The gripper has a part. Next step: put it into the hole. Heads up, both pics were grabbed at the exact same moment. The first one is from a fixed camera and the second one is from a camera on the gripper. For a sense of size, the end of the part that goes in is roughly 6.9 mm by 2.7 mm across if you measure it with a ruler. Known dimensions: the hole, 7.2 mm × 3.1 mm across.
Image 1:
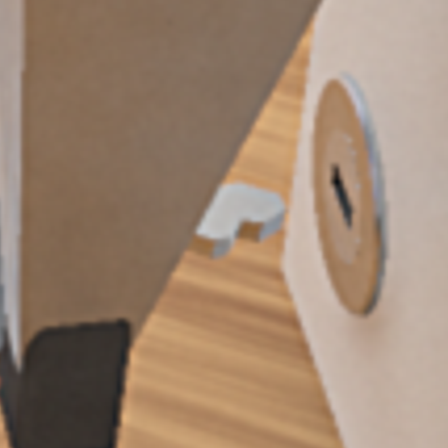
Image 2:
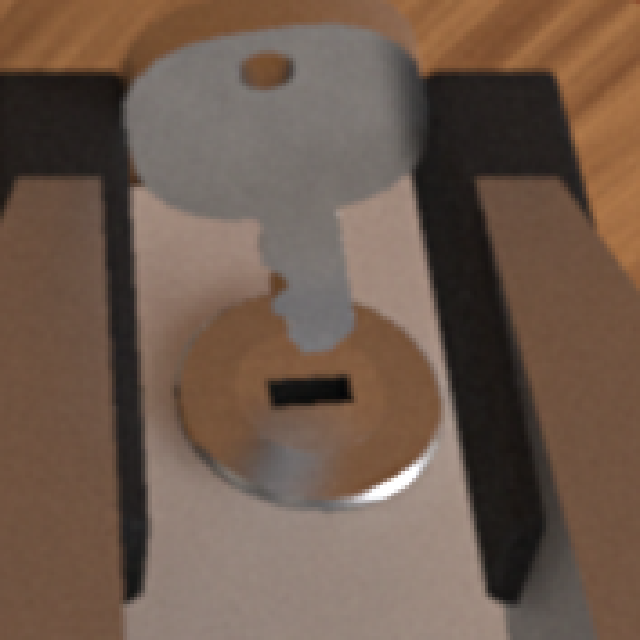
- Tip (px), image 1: (279, 211)
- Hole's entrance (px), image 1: (342, 195)
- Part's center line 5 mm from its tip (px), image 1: (232, 221)
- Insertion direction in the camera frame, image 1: [0.99, -0.11, 0.05]
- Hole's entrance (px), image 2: (309, 391)
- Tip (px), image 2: (315, 338)
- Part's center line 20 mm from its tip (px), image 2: (290, 196)
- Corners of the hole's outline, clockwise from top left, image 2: (265, 379), (348, 374), (355, 403), (270, 408)
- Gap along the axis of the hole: 5.9 mm
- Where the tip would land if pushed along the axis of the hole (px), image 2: (307, 381)
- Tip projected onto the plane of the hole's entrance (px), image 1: (341, 204)
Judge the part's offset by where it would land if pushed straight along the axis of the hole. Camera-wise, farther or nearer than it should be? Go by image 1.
Farther
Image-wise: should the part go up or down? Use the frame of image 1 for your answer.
Up
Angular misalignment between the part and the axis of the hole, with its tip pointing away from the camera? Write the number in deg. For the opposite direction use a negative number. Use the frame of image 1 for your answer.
12
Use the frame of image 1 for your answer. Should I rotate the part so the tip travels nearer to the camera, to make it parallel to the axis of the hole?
Yes
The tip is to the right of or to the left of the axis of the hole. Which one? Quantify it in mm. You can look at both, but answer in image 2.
0.4 mm left
